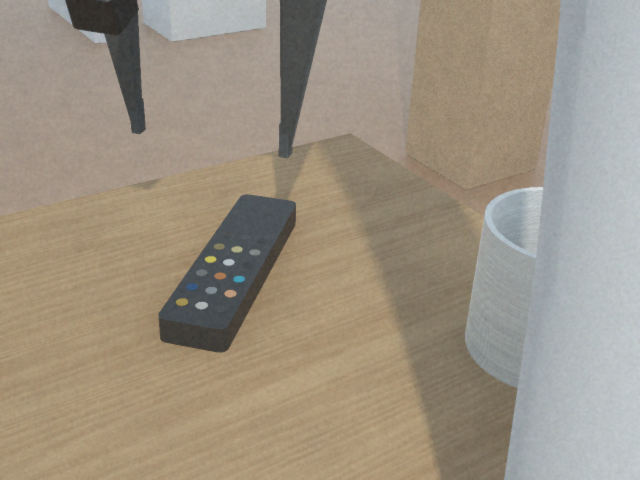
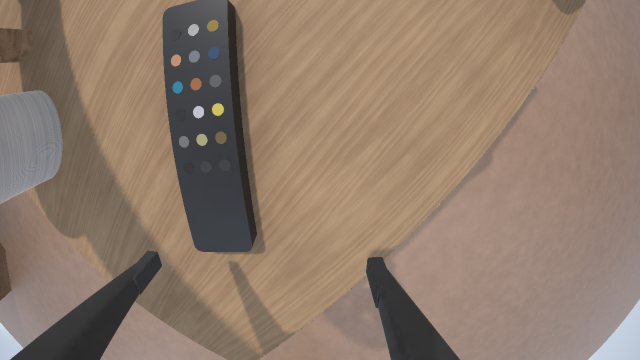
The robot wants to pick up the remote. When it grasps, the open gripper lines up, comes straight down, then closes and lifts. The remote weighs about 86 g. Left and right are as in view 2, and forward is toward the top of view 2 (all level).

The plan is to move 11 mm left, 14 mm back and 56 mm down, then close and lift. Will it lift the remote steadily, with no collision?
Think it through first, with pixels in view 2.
Open fingertips: (189, 230) and (333, 232)
Their height above the table: 9 mm
Way in: clear.
The fingers overlap it by 8 mm from their tips.
Width at the pads: 42 mm
Once gripped, the pads press on it about 5° from head-on.
Weight: about 86 g
Center of mass: (206, 130), 68 mm horizontally from the middle of where it's gripped
The pads can hold that.
Answer: Yes
